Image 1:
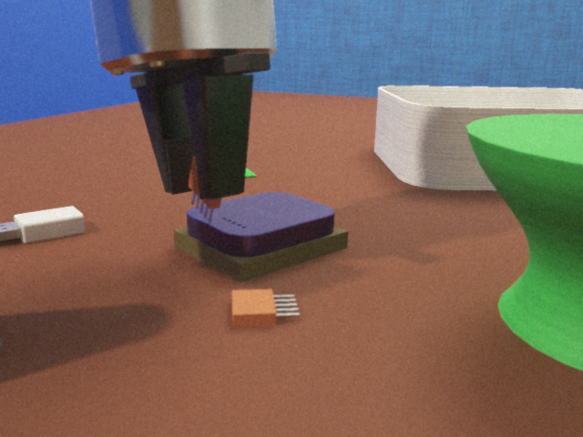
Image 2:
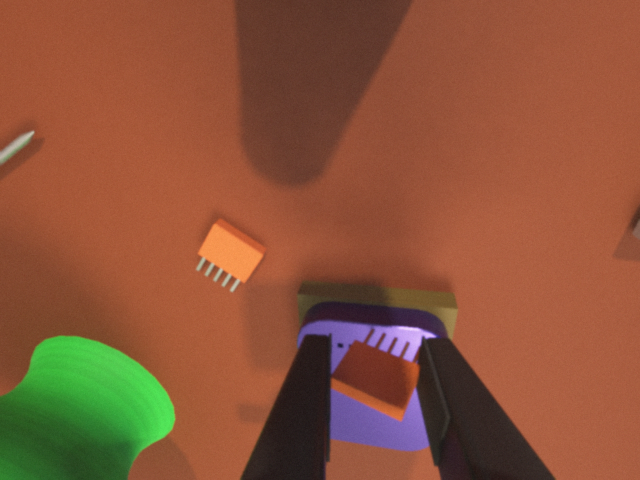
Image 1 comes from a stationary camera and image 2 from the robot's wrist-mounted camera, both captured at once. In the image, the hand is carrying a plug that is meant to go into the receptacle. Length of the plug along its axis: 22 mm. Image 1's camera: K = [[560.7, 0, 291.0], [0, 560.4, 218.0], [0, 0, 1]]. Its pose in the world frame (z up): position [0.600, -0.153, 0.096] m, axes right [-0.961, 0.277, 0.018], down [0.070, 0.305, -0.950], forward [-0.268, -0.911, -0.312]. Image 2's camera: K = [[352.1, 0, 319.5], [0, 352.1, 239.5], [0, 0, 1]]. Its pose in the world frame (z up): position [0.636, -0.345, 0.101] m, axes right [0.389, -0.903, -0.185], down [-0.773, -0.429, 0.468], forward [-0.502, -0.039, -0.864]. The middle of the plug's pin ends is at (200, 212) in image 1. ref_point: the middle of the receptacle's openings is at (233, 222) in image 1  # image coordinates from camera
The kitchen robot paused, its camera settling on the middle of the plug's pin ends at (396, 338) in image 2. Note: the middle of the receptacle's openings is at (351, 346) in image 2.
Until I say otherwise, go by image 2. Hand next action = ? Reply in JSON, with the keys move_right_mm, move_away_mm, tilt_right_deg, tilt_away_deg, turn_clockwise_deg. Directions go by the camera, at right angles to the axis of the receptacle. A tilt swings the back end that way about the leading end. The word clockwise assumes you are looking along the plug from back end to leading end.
{"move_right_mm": -12.9, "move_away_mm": 8.0, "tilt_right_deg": 19, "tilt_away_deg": 0, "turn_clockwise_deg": -1}
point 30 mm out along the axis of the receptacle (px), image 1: (232, 151)
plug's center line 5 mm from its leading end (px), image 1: (202, 202)
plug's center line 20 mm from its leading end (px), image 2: (368, 390)
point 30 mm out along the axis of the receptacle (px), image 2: (337, 439)
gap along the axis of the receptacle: 2.6 mm
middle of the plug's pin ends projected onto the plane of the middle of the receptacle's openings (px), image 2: (396, 332)
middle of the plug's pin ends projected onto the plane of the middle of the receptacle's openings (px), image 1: (200, 218)
